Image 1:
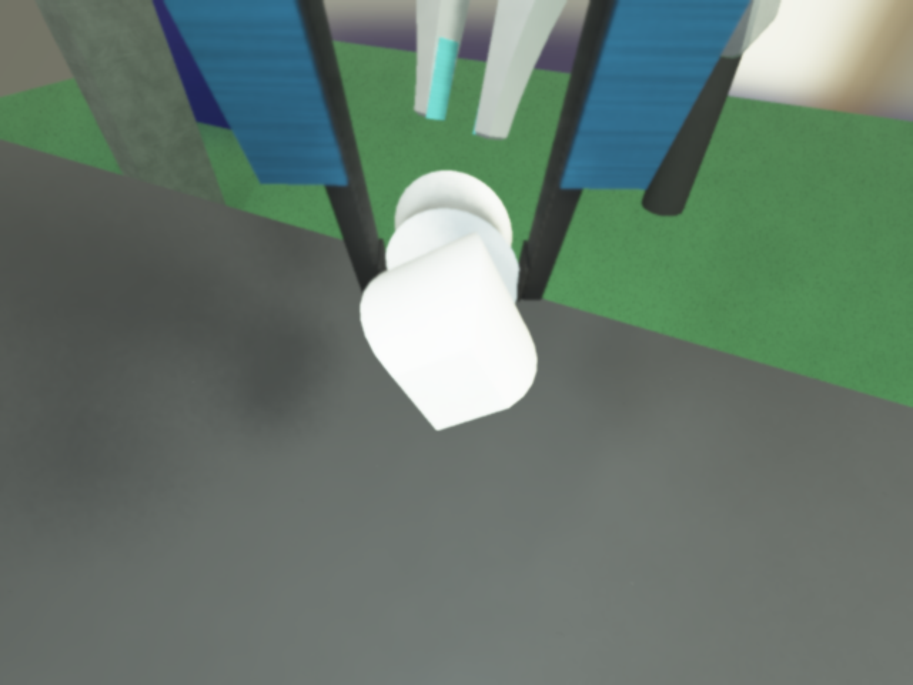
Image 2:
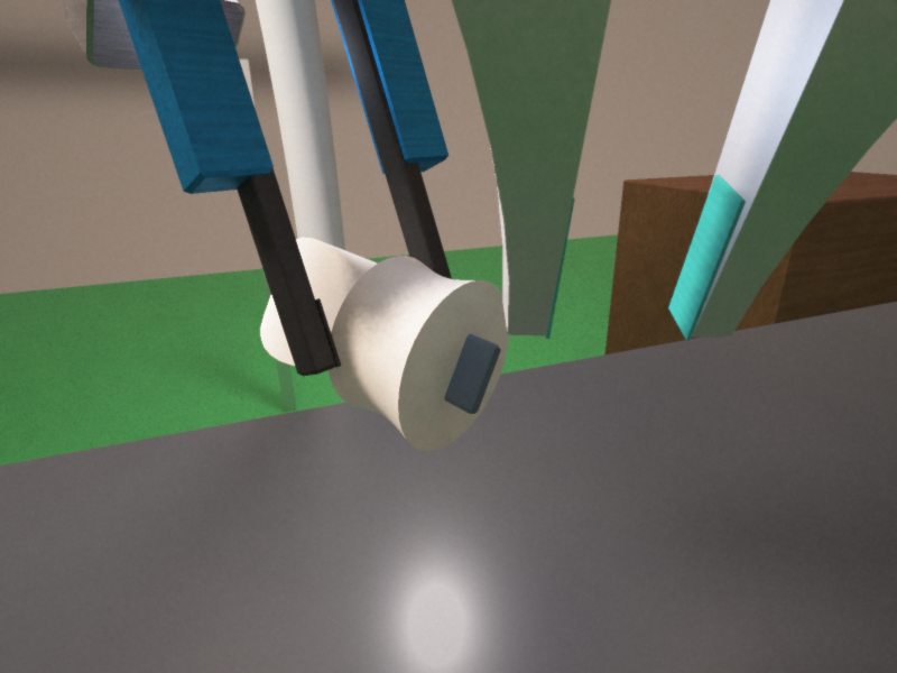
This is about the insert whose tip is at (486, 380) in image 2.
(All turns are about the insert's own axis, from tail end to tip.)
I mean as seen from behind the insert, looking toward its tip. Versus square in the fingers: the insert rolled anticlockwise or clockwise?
Anticlockwise
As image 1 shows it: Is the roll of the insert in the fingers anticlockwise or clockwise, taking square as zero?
Anticlockwise
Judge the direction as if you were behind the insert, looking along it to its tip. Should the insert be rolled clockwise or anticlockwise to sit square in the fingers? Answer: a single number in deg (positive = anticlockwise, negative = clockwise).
-27
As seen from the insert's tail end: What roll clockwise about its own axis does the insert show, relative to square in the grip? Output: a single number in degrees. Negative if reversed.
-27
